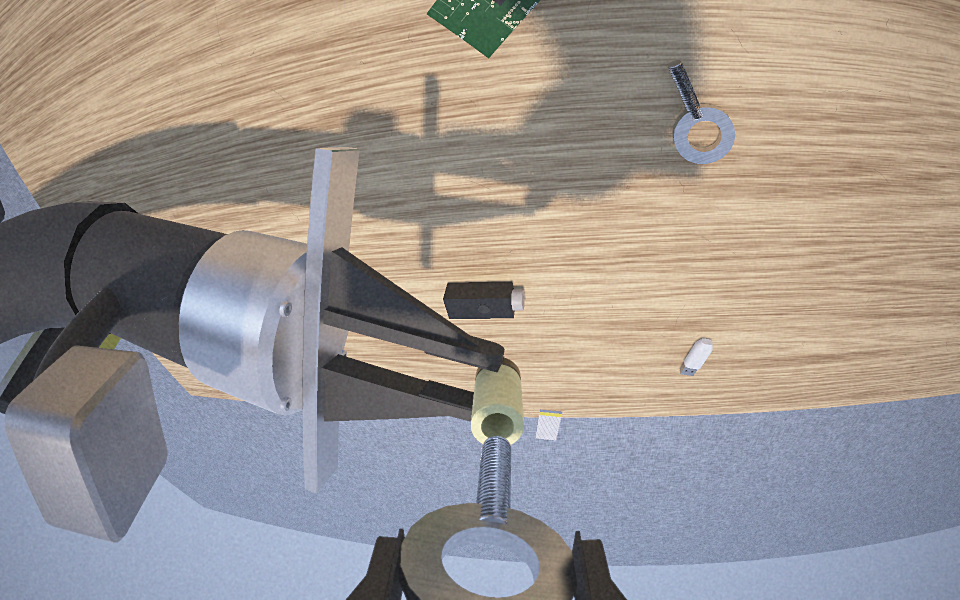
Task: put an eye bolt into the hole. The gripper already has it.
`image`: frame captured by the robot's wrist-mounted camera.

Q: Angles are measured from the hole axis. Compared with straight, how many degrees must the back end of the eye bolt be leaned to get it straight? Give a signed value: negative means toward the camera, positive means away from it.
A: +3°

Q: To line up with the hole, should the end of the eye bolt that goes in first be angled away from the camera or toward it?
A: toward

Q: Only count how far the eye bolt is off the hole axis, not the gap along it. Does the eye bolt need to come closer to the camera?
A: Yes.
